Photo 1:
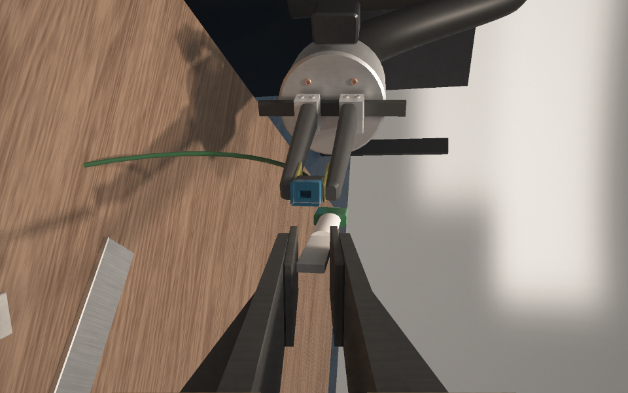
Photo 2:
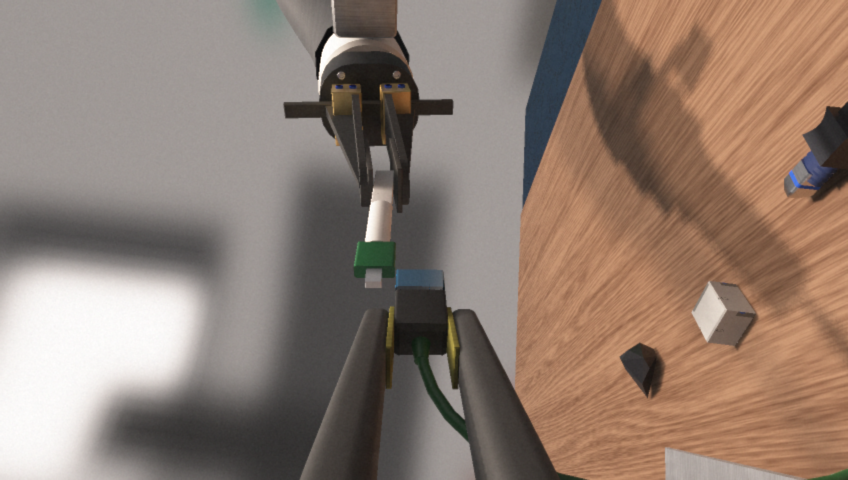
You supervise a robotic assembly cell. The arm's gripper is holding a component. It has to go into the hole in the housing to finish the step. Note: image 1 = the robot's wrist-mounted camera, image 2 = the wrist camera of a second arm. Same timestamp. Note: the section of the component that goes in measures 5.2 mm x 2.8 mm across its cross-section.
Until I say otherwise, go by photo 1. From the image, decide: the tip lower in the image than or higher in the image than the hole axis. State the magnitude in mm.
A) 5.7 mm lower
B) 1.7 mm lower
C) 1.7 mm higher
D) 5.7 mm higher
A

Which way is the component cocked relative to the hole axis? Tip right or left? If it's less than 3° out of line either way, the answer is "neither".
neither

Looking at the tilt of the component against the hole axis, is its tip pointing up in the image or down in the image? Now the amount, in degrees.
0°

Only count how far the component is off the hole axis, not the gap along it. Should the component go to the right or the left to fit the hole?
It should go to the left.

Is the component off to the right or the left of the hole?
It's off to the right.
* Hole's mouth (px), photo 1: [304, 194]
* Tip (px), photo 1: [334, 209]
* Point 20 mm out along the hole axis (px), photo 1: [297, 202]
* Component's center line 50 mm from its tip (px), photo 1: [322, 239]
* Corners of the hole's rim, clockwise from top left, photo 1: [298, 190], [310, 190], [310, 198], [298, 197]
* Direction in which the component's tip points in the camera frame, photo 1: [0.13, -0.18, 0.97]
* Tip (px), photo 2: [373, 284]
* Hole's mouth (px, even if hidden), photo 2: [419, 284]
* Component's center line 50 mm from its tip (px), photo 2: [381, 206]
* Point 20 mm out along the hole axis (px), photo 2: [418, 247]
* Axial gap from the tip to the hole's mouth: 6.7 mm
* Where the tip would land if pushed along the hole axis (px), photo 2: [371, 298]
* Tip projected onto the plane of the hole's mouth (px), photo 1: [335, 206]

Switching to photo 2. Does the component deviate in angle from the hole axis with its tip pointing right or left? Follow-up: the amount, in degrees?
0°

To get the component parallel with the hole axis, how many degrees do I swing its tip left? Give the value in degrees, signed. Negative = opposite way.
0
